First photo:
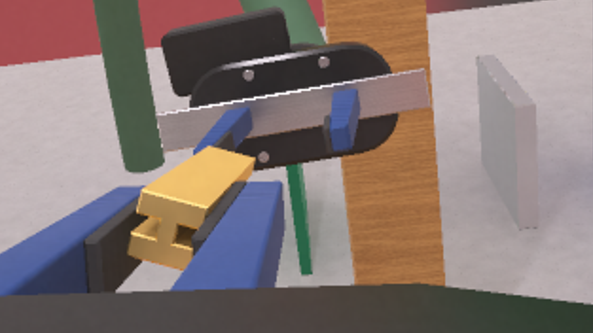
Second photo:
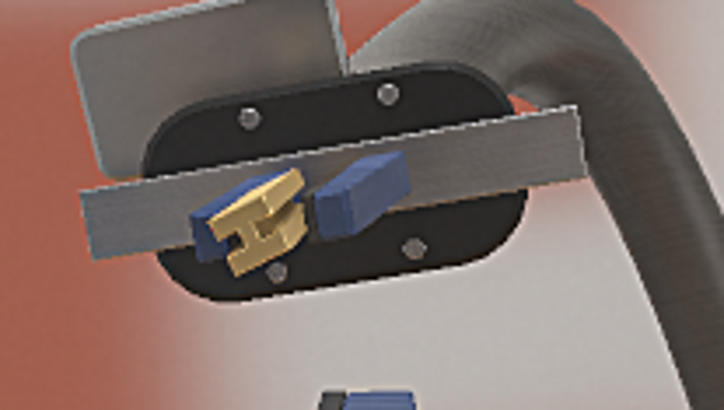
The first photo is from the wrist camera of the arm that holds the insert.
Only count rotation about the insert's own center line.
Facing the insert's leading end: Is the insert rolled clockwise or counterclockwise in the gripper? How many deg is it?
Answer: Counterclockwise, 17°

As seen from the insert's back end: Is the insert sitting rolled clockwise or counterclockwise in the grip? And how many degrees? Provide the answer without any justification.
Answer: Clockwise, 17°

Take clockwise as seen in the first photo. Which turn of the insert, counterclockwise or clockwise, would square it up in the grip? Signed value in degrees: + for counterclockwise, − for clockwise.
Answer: +17

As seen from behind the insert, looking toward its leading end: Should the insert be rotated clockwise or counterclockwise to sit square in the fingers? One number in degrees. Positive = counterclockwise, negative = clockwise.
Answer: +17
